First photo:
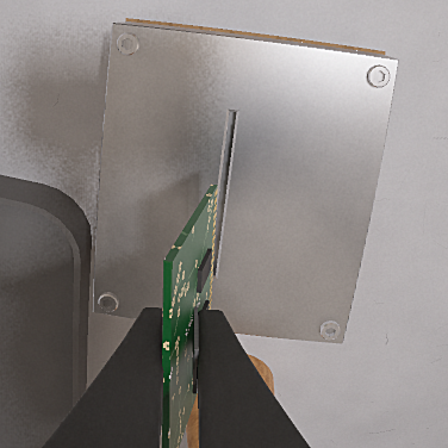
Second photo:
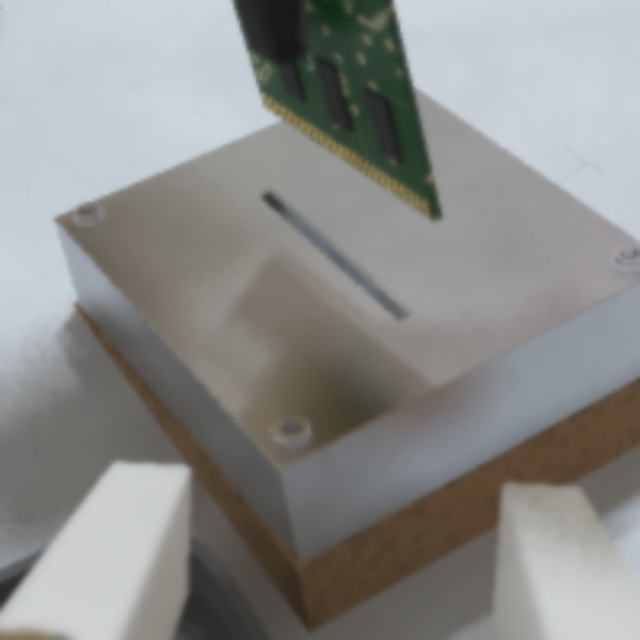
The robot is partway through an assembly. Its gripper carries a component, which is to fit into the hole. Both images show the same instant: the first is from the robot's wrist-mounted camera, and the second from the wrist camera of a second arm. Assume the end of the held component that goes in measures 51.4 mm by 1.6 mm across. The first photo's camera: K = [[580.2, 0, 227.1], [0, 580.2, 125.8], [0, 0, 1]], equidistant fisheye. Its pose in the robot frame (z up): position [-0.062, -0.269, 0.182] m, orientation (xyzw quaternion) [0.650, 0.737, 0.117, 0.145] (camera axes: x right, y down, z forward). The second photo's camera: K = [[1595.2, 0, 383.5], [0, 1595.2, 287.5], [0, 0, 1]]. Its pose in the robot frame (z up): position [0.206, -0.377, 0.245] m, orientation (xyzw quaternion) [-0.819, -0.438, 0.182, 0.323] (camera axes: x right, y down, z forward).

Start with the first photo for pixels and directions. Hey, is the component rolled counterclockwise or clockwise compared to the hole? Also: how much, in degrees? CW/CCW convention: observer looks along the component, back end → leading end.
counterclockwise, 4°
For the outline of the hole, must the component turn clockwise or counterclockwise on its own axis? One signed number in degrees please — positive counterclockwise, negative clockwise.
-4
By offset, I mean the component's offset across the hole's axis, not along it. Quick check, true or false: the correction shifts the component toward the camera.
True
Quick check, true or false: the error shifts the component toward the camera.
False
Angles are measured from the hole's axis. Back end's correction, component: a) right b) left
a
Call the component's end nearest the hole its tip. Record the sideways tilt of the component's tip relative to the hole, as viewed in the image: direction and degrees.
Right, 6°
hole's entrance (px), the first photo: (221, 198)
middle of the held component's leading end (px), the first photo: (209, 278)
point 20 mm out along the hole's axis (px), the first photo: (218, 221)
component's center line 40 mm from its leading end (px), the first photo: (174, 363)
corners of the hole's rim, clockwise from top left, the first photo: (229, 112), (236, 113), (215, 276), (208, 275)
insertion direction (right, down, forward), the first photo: [0.04, -0.19, 0.98]
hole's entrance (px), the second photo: (330, 249)
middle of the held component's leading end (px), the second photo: (348, 160)
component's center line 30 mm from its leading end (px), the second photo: (309, 13)
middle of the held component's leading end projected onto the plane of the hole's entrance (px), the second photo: (366, 282)
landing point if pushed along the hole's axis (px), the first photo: (215, 239)
